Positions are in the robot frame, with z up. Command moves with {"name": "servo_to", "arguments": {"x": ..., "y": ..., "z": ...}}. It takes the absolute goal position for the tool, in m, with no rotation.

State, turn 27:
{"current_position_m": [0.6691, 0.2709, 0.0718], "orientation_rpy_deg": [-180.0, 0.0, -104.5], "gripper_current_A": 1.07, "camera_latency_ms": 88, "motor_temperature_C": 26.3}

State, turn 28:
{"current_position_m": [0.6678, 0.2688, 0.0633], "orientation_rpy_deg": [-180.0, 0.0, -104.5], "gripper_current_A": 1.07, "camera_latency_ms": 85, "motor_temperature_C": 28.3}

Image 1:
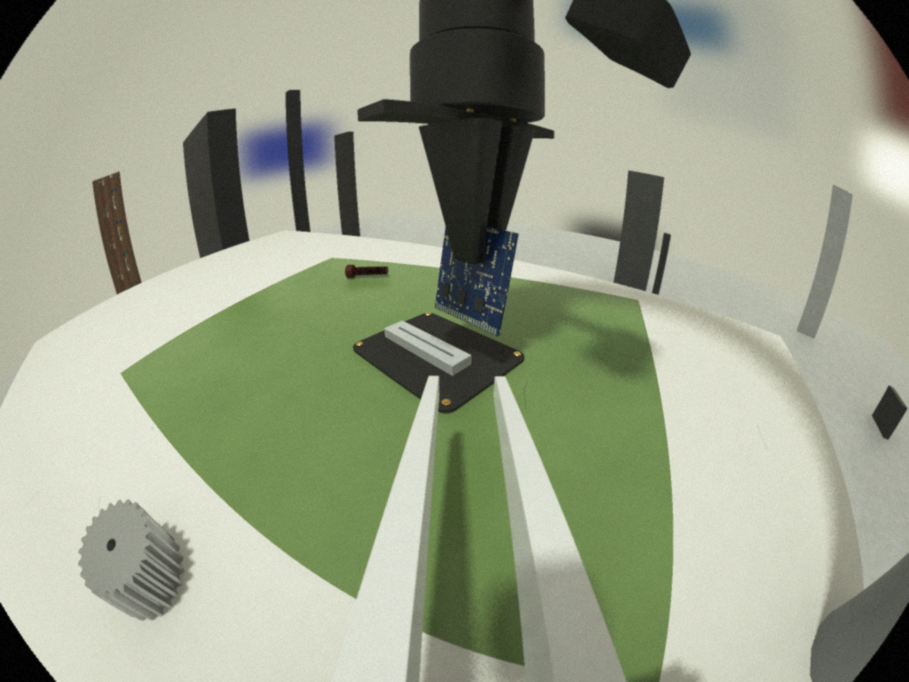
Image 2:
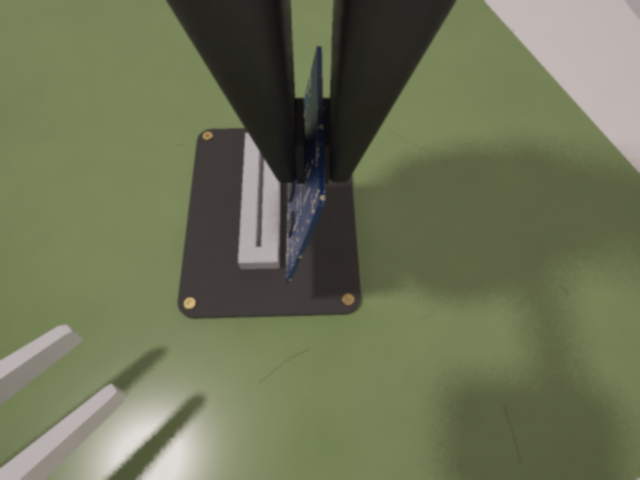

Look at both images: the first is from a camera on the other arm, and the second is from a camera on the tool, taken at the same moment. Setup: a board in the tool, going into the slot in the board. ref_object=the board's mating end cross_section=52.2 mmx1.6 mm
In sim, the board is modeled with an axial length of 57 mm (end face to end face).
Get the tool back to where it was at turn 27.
{"name": "servo_to", "arguments": {"x": 0.6691, "y": 0.2709, "z": 0.0718}}
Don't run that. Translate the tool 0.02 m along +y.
{"name": "servo_to", "arguments": {"x": 0.6678, "y": 0.2888, "z": 0.0633}}
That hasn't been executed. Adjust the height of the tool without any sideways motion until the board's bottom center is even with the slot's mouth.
{"name": "servo_to", "arguments": {"x": 0.6678, "y": 0.2688, "z": 0.0466}}
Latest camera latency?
85 ms
